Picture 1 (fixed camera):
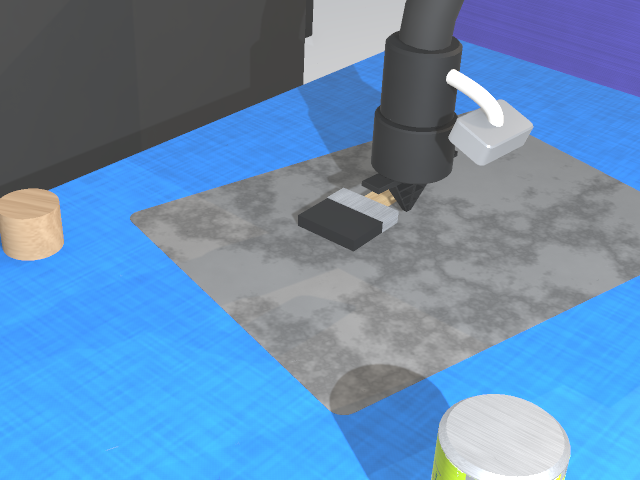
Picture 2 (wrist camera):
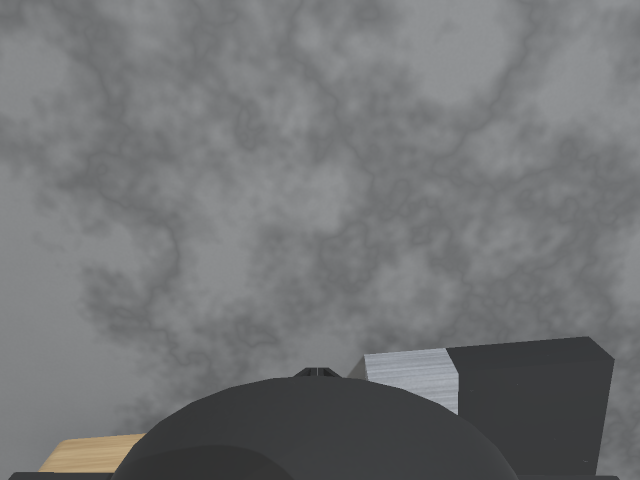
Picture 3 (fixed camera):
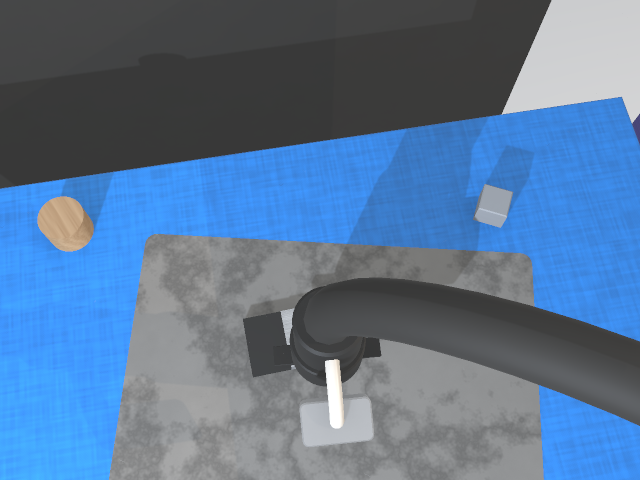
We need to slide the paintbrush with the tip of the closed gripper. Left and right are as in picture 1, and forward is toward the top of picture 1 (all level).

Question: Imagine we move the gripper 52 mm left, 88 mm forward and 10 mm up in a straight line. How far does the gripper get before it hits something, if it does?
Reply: About 24 mm
